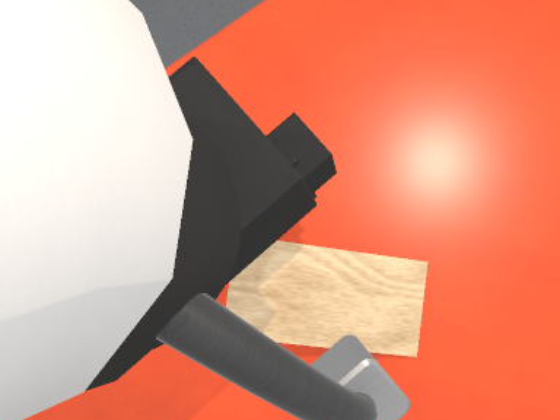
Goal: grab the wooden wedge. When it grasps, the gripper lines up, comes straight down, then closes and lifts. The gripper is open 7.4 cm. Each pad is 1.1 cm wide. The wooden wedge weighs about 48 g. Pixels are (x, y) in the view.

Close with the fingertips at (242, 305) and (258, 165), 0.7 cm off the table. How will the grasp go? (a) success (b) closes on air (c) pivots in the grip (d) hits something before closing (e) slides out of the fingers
d
